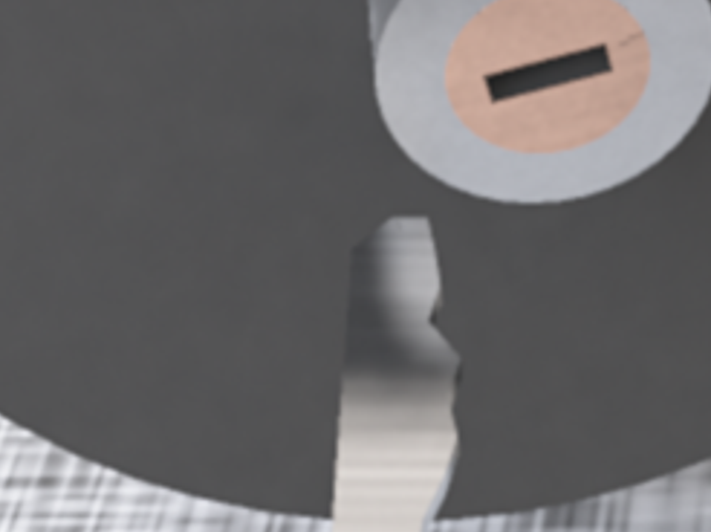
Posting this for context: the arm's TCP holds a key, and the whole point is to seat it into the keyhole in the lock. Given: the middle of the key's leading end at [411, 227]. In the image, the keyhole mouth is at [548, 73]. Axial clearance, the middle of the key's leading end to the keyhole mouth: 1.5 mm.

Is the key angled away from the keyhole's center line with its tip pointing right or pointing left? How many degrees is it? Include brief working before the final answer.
Tip at [411, 227]
20 mm back along its center line: [401, 450]
If it were straight, that would be at [431, 437]
The difference has a component of 32.8 px left
At about 14.81 px/mm, that's 32.8 / 14.81 = 2.2 mm
Its tail end leans asin(2.2 / 20) = 6° that way, so its tip points right
=> 6° right

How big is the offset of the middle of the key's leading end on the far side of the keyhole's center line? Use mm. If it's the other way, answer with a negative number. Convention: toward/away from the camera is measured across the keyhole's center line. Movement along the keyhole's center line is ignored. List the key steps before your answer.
Tip at [411, 227], keyhole at [548, 73]
Gap along the axis ≈ 1.5 mm
Pushed straight in, it lands at [409, 213]
Its miss has a component of 121.1 px farther from the camera
Scale that way ≈ 10.79 px/mm
Offset = 121.1 / 10.79 = 11.2 mm
=> 11.2

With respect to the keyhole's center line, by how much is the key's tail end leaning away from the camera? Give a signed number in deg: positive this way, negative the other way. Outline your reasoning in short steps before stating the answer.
If it were straight, the key would be seen about 44° from end-on
It's seen about 48° from end-on
Its tail end leans 48 - 44 = 4° farther from the camera, so its tip points closer to the camera
=> 4

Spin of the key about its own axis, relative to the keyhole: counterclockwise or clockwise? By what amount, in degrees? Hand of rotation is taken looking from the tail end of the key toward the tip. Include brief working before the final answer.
Across its tip, its midline runs from [394, 227] to [427, 227]
Matched to the keyhole, that would run from [394, 230] to [427, 224]
So it's rolled about 14° clockwise
=> 14° clockwise
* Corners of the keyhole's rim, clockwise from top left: [482, 75], [605, 42], [613, 71], [491, 103]
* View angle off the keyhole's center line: 40°
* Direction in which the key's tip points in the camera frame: [-0.01, -0.86, 0.51]
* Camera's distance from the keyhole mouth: 12.3 cm
